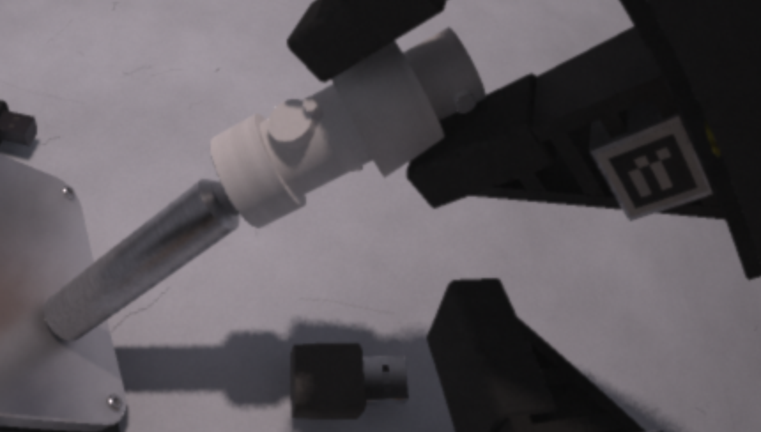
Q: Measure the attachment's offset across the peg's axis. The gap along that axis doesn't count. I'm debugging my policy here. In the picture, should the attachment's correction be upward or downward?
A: Downward
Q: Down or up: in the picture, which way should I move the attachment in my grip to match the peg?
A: down
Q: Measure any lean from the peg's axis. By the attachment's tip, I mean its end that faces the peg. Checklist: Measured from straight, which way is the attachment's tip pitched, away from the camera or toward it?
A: The tip is pitched 5° toward the camera.
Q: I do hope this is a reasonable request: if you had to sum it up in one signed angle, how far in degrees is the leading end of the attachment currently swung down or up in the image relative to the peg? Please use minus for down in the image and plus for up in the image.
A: +9°
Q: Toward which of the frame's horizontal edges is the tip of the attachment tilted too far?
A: Toward the top edge
